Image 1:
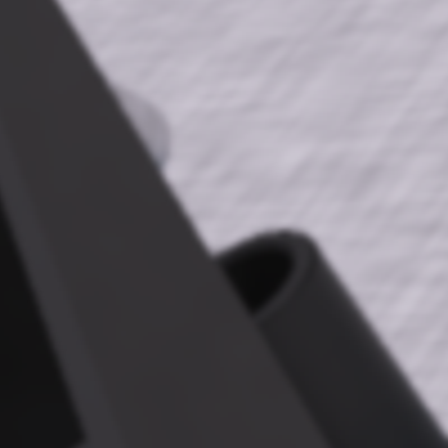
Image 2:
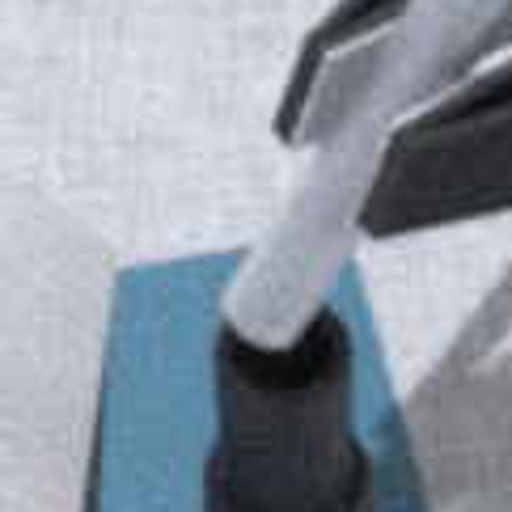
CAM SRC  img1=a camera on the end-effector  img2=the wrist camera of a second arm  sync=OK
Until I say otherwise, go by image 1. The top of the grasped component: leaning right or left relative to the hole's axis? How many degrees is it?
Left, 16.9 degrees
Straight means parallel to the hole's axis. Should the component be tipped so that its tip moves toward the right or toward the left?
Its tip should move toward the left.
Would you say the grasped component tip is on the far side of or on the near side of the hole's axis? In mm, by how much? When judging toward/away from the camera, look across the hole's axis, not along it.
Far side, 6 mm
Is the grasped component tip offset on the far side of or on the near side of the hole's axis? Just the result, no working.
Far side
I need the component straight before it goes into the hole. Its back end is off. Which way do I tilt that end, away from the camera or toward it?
Away from the camera.
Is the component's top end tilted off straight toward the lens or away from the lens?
Toward the lens, 26.2 degrees.
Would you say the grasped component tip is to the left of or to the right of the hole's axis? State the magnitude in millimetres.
0 mm
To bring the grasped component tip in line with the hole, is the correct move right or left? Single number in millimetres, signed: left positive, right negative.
0
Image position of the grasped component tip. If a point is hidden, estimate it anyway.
[133, 159]
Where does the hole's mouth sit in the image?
[230, 290]
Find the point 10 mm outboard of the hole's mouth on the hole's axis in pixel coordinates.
[164, 194]
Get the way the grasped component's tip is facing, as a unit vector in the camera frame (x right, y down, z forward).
[0.66, 0.44, 0.60]
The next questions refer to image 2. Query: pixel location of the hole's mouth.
[282, 347]
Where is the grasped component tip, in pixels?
[256, 322]
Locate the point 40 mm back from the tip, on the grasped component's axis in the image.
[432, 50]
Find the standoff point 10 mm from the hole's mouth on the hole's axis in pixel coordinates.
[280, 293]
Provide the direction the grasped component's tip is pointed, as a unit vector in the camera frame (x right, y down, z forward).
[-0.48, 0.78, 0.40]
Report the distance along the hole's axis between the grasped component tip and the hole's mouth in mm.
12 mm
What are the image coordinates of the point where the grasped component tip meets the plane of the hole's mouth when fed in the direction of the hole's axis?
[258, 386]
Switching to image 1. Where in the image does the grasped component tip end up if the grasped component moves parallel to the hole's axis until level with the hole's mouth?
[209, 268]
